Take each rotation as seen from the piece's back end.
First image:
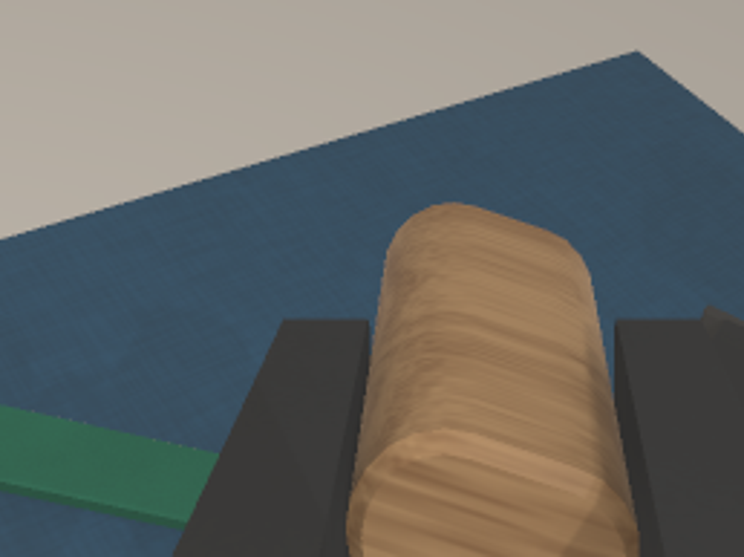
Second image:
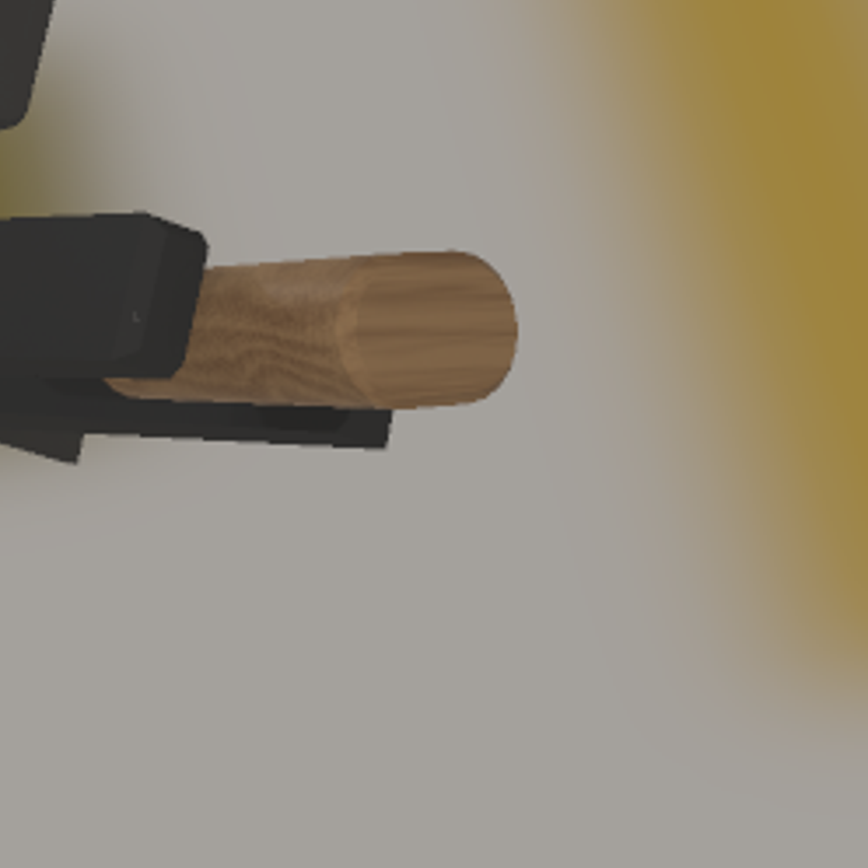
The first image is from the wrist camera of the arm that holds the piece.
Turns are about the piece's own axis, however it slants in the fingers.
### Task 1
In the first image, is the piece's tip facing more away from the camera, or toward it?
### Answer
away
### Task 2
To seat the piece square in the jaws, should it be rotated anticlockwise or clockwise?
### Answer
anticlockwise
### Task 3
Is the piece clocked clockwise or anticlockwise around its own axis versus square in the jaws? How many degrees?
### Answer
19° clockwise
